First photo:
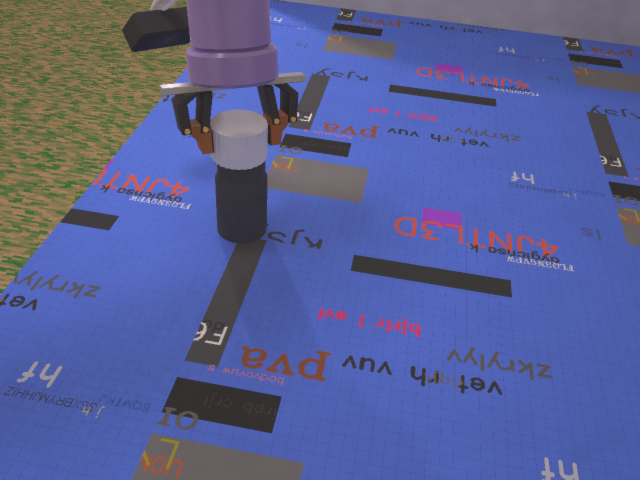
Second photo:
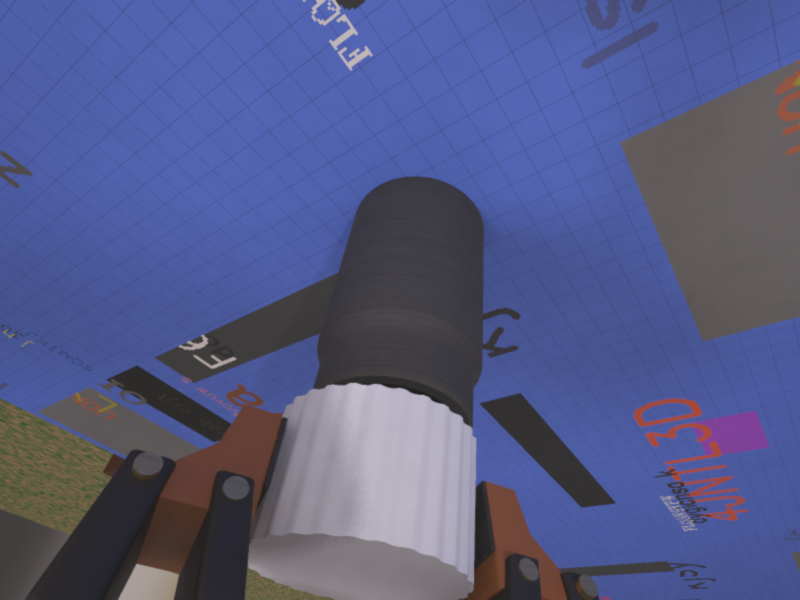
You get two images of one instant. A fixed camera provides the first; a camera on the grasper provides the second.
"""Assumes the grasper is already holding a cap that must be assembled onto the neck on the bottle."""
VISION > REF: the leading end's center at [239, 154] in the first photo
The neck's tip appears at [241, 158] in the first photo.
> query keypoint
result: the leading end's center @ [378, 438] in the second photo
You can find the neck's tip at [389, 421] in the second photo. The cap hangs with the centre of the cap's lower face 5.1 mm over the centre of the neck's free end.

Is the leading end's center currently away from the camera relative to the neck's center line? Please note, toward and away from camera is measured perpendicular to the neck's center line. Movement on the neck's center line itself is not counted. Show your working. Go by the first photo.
The first photo: leading end at [239, 154], neck at [241, 158]
The second photo: leading end at [378, 438], neck at [389, 421]
Let g be the gap along the axis, d the offset away from the first photo's camera, and s the offset to the right in the first photo
s ≈ -1.7 mm
In the first photo it looks 3.6 mm out along the axis: 0.85 g + 0.53 d = 3.6
In the second photo it looks 4.5 mm out along the axis: 0.87 g - 0.4 d + 0.27 s = 4.5
Solving: g = 5.1 mm, d = -1.4 mm
So: No
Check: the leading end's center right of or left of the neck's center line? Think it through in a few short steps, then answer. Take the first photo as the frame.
Leading end at [239, 154], neck at [241, 158]
Gap along the axis ≈ 5.1 mm
Pushed straight on, it lands at [239, 159]
Its miss has a component of 2.0 px left
Scale that way ≈ 1.14 px/mm
Offset = 2.0 / 1.14 = 1.8 mm
So: Left
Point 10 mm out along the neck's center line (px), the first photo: [241, 149]
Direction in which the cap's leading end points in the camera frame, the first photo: [-0.07, 0.78, 0.63]
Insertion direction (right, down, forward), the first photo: [-0.07, 0.78, 0.63]
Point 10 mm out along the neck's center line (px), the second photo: [384, 457]
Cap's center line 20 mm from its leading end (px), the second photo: [365, 519]
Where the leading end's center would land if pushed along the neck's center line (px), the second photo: [381, 420]
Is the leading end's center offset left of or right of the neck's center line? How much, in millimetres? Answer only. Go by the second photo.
2.2 mm left
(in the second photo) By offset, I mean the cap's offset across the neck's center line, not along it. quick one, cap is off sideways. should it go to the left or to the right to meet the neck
to the right
